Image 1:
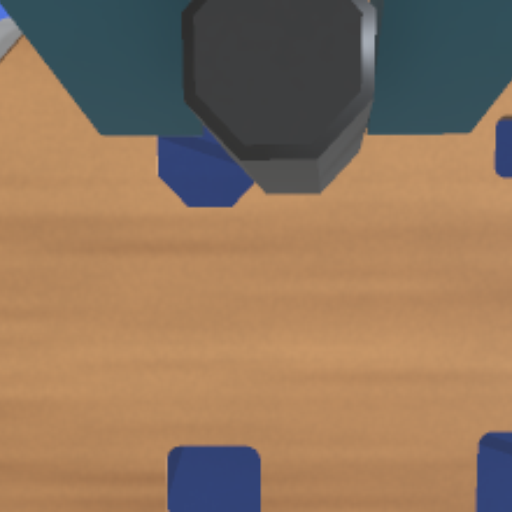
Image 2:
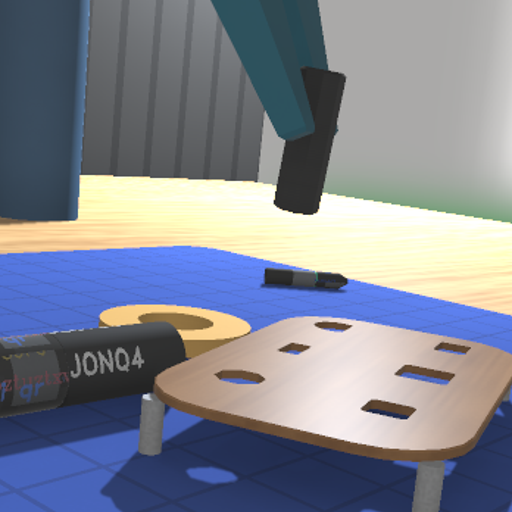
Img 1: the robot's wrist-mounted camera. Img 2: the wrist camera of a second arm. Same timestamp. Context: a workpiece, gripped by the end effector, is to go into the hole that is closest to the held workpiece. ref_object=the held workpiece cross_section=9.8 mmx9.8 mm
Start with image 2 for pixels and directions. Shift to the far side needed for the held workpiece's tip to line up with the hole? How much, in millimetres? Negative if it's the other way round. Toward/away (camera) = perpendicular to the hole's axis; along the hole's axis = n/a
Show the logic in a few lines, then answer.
Tip at (295, 210), hole at (240, 376)
Gap along the axis ≈ 39.2 mm
Pushed straight in, it lands at (277, 374)
Its miss has a component of 6.7 px to the far side
Scale that way ≈ 1.15 px/mm
Offset = 6.7 / 1.15 = 5.8 mm
Answer: -5.8
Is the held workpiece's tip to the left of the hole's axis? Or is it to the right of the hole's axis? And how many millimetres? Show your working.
Tip at (295, 210), hole at (240, 376)
Gap along the axis ≈ 39.2 mm
Pushed straight in, it lands at (277, 374)
Its miss has a component of 37.3 px right
Scale that way ≈ 4.26 px/mm
Offset = 37.3 / 4.26 = 8.8 mm
Answer: 8.8 mm right
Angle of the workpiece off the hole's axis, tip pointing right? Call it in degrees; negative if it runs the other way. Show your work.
Tip at (295, 210)
30 mm back along its center line: (321, 79)
If it were straight, that would be at (309, 77)
The difference has a component of 12.2 px right
At about 4.47 px/mm, that's 12.2 / 4.47 = 2.7 mm
Its upper end leans asin(2.7 / 30) = 5° that way, so its tip points left
Answer: -5
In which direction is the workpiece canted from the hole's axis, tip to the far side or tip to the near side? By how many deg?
4° to the far side
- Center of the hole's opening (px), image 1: (209, 149)
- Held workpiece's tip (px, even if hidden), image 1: (293, 124)
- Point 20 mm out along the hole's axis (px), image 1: (196, 101)
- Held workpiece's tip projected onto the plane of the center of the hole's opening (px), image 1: (291, 209)
